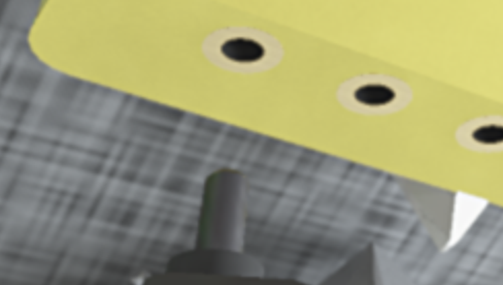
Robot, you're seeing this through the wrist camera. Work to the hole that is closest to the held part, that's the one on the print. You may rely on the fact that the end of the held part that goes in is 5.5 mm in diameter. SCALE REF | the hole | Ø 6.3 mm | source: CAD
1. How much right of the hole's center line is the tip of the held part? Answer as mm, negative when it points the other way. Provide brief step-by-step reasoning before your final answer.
Leading end at [228, 175], hole at [242, 50]
Gap along the axis ≈ 18.6 mm
Pushed straight in, it lands at [246, 46]
Its miss has a component of 3.4 px right
Scale that way ≈ 7.25 px/mm
Offset = 3.4 / 7.25 = 0.5 mm
Answer: 0.5
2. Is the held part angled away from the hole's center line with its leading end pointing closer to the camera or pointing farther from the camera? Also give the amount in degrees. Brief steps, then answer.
Leading end at [228, 175]
10 mm back along its center line: [216, 259]
If it were straight, that would be at [216, 259]
The difference has a component of 0.0 px closer to the camera
At about 3.56 px/mm, that's 0.0 / 3.56 = 0.0 mm
Its back end leans asin(0.0 / 10) = 0° that way
Answer: 0°
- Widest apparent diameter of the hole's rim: 45 px
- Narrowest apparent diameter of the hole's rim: 25 px
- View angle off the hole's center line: 57°
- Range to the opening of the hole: 12.7 cm
